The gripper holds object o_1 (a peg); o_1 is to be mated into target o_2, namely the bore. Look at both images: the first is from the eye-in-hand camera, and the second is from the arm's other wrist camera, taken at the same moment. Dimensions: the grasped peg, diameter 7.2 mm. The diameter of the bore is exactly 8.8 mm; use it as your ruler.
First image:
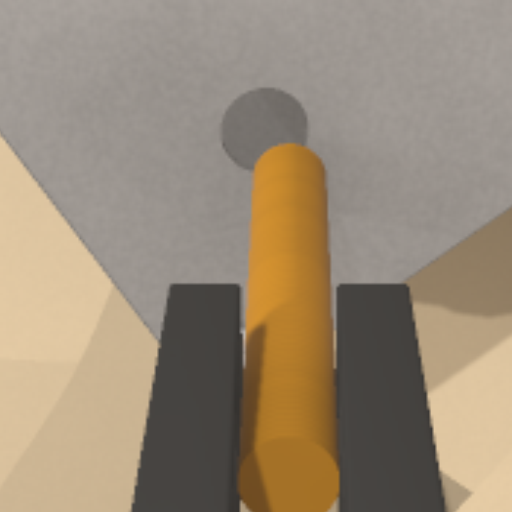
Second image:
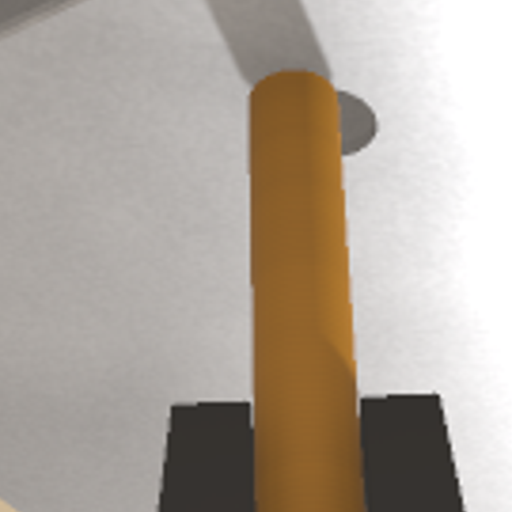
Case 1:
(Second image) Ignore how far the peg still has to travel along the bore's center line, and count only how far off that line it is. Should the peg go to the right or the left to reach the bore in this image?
The right

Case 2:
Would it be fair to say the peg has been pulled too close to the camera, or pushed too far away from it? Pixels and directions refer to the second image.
pulled

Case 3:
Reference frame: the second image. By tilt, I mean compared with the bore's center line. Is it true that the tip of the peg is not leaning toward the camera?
Yes

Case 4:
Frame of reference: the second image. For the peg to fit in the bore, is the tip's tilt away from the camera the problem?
Yes

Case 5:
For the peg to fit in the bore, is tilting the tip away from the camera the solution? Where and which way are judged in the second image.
No

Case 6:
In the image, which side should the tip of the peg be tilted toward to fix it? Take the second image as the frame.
Right

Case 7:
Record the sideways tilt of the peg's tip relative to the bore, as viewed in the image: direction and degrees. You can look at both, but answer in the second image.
Left, 6°
